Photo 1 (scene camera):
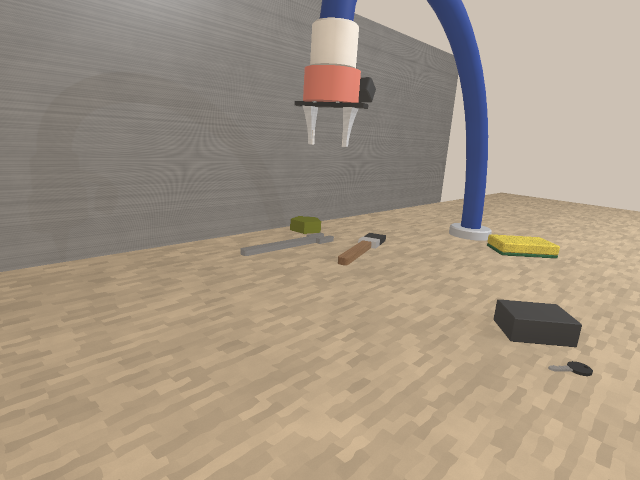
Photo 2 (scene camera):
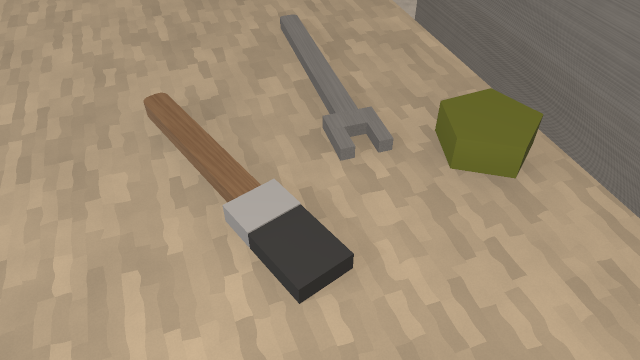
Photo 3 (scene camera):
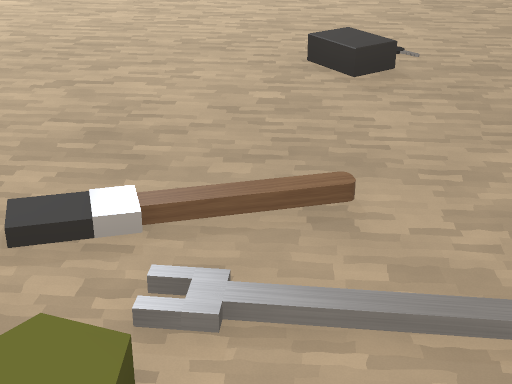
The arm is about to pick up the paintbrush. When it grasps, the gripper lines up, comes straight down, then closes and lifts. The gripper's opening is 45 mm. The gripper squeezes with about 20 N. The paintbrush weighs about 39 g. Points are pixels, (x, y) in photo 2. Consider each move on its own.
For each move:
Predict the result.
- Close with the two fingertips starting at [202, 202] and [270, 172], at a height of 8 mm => It's held firmly, and lifts cleanly.
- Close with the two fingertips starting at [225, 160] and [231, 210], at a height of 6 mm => A finger hits the paintbrush on the way in.
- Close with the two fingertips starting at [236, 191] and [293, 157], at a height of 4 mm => A finger hits the paintbrush on the way in.
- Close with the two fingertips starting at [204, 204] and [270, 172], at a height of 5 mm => It's held firmly, and lifts cleanly.
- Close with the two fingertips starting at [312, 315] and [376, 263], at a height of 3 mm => The fingers miss it, and close on air.
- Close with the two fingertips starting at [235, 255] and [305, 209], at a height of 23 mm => The fingers miss it, and close on air.
